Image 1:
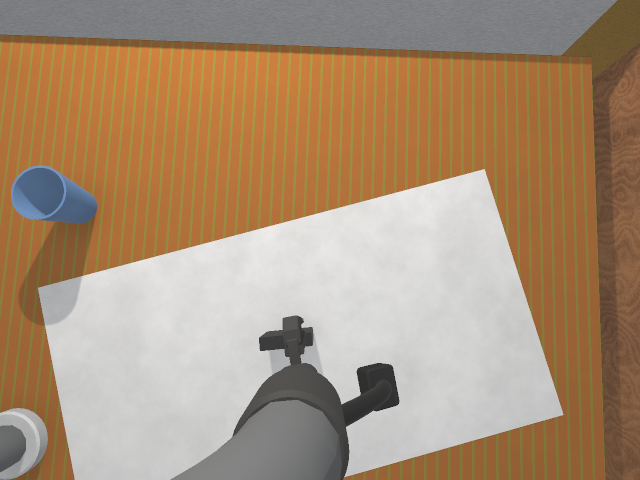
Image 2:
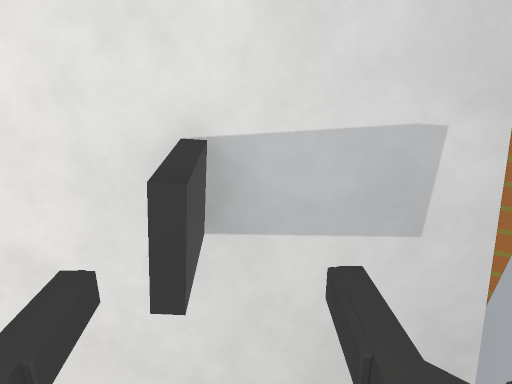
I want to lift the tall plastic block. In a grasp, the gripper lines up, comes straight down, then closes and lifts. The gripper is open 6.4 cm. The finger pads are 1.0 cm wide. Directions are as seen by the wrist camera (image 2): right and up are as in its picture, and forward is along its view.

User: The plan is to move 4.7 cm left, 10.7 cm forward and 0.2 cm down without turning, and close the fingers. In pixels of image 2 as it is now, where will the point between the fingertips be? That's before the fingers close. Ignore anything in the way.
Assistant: (150, 241)

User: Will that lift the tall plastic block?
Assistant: Yes.

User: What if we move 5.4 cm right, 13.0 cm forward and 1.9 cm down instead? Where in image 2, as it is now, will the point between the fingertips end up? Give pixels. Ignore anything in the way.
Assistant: (322, 263)

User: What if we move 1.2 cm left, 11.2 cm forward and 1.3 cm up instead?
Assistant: (213, 215)

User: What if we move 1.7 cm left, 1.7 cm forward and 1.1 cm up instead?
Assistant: (166, 238)

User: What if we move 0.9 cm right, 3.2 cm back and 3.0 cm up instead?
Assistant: (240, 169)
